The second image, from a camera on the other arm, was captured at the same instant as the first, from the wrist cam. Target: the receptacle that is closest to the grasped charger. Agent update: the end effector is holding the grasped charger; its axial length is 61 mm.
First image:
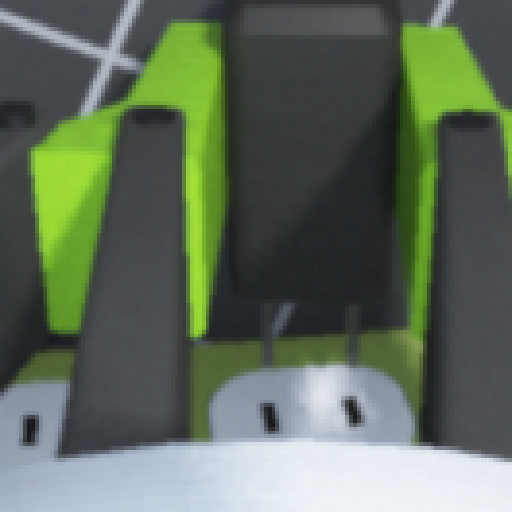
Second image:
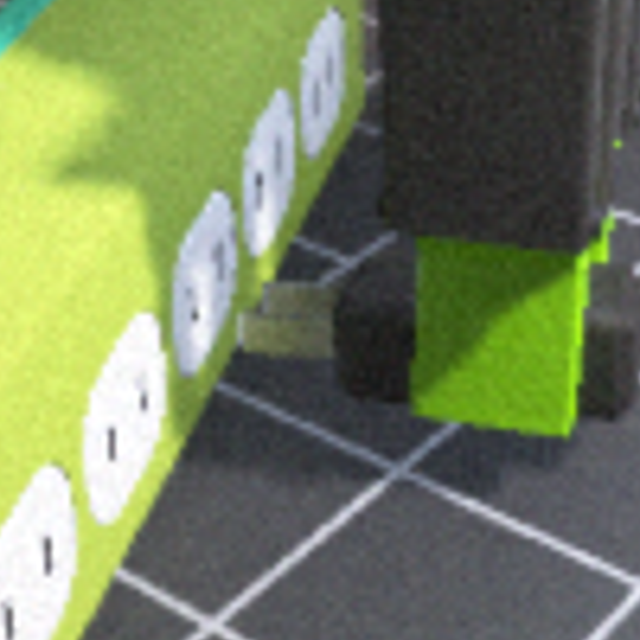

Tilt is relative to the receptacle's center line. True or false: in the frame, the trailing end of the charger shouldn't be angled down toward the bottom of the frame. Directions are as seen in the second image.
False

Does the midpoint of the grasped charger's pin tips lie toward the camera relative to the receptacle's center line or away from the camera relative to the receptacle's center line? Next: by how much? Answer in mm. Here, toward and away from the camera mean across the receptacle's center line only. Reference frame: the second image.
2.4 mm away

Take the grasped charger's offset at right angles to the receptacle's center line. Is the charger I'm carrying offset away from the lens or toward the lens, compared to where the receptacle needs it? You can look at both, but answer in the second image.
It's offset away from the lens.

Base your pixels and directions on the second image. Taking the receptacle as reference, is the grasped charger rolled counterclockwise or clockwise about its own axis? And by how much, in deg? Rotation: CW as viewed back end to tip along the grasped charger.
9.8° clockwise

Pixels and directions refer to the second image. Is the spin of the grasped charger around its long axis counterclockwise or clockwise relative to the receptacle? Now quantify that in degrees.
9.8° clockwise

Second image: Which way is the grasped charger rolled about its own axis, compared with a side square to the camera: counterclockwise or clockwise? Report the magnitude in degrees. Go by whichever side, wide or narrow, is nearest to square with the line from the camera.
Can't tell exactly from this view: somewhere between 14.0° counterclockwise and 48.0° counterclockwise. I'd look again from closer, or from another side.
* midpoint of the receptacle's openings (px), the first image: [311, 414]
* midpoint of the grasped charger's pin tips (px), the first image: [310, 357]
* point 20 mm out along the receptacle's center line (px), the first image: [314, 310]
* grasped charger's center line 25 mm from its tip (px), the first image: [311, 222]
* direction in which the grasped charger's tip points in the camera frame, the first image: [0.01, 0.94, 0.35]
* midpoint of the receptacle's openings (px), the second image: [206, 283]
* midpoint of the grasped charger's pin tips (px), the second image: [253, 315]
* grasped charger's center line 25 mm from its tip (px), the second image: [407, 326]
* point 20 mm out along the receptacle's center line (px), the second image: [327, 298]
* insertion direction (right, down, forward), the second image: [-0.96, -0.11, 0.27]
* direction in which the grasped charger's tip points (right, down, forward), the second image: [-0.96, -0.06, 0.28]
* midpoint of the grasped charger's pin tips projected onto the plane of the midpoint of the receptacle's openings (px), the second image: [207, 309]
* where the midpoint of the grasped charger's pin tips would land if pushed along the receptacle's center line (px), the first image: [308, 395]

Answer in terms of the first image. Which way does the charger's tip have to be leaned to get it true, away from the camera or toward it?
Toward

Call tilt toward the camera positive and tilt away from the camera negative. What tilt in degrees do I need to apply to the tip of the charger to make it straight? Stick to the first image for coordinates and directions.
+2.7°
